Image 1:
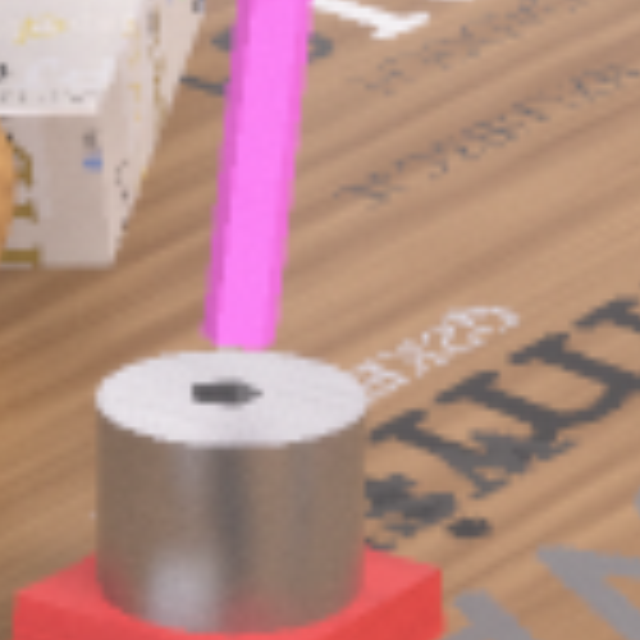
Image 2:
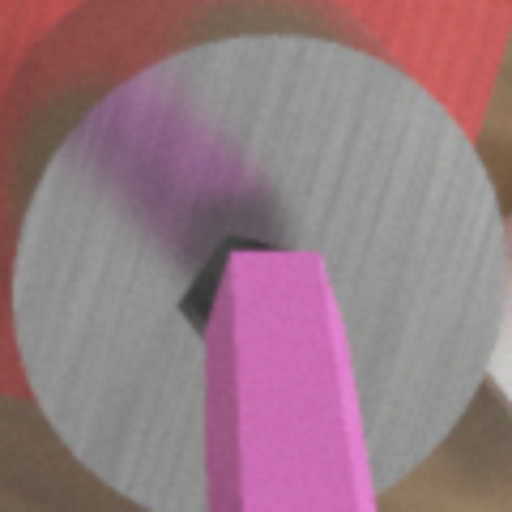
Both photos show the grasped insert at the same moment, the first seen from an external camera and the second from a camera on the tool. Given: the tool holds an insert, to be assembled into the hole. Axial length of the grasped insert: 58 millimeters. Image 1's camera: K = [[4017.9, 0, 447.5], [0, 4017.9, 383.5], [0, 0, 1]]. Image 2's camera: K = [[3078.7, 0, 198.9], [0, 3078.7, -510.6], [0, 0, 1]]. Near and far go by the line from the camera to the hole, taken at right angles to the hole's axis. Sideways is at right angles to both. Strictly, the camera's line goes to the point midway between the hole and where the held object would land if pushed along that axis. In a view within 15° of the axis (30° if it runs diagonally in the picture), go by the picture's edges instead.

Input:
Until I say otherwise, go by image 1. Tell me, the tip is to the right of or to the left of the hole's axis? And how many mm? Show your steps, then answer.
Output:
Tip at (238, 340), hole at (225, 393)
Gap along the axis ≈ 6.8 mm
Pushed straight in, it lands at (238, 395)
Its miss has a component of 12.3 px to the right
Scale that way ≈ 8.69 px/mm
Offset = 12.3 / 8.69 = 1.4 mm
So: 1.4 mm right
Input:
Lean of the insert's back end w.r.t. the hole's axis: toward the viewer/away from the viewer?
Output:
away
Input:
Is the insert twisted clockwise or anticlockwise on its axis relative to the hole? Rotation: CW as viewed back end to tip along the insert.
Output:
anticlockwise
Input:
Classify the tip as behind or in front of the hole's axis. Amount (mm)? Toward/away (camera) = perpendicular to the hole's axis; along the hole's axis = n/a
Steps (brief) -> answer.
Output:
Image 1: tip at (238, 340), hole at (225, 393)
Image 2: tip at (275, 310), hole at (249, 301)
Let g be the gap along the axis, d the offset away from image 1's camera, and s the offset to the right in image 1
s ≈ 1.4 mm
In image 1 it looks 6.1 mm out along the axis: 0.94 g + 0.35 d = 6.1
In image 2 it looks 1.1 mm across the axis (right is positive): -0.98 d + 0.18 s = 1.1
Solving: g = 6.8 mm, d = -0.9 mm
So: 0.9 mm in front
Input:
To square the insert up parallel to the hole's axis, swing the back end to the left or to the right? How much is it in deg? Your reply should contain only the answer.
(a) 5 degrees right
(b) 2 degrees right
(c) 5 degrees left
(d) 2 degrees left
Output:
c
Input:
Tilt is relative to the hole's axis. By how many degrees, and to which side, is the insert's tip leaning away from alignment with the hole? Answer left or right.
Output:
5 degrees, left
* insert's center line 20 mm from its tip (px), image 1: (257, 168)
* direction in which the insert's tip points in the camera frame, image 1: [-0.12, 0.97, 0.22]
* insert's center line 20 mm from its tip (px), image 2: (284, 410)
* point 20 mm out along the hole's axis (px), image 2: (311, 412)
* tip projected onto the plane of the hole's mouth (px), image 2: (255, 275)
